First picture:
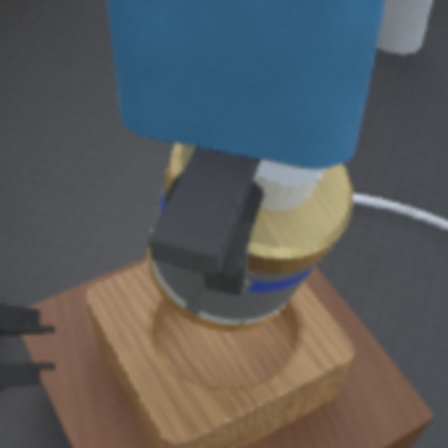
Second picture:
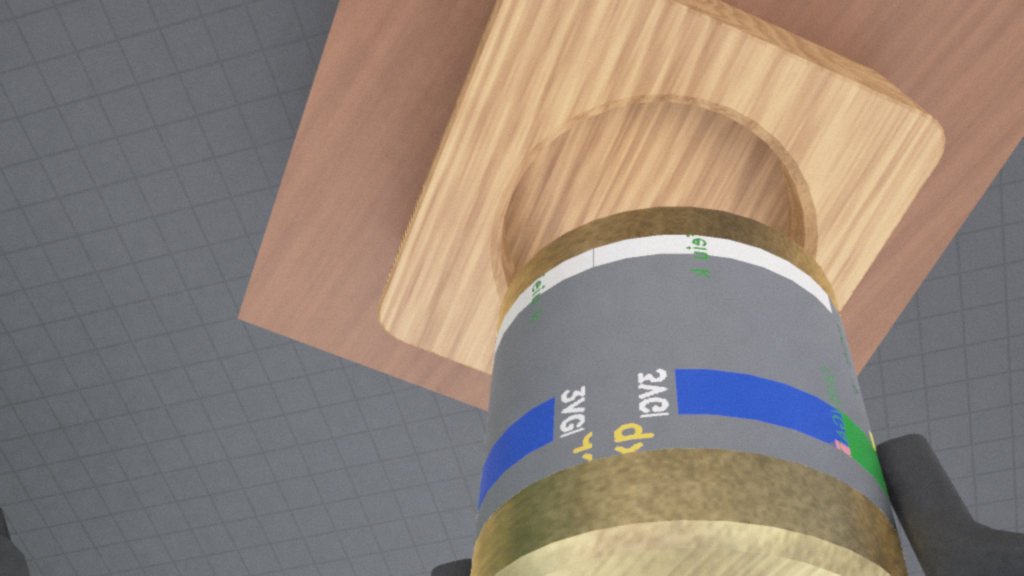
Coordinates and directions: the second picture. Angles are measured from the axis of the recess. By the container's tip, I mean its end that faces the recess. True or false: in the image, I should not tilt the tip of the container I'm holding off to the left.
False

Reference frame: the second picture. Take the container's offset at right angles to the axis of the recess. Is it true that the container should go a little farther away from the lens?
Yes

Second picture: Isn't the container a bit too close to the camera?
Yes

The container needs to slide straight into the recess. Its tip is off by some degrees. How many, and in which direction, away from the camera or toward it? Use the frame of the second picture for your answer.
16 degrees, toward the camera.

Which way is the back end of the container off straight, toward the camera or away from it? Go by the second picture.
Away from the camera, by 16°.

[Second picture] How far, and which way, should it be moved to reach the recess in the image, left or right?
0.8 mm right

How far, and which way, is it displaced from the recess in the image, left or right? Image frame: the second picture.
0.8 mm left

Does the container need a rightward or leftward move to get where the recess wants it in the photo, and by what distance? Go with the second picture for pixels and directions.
Rightward, 0.8 mm
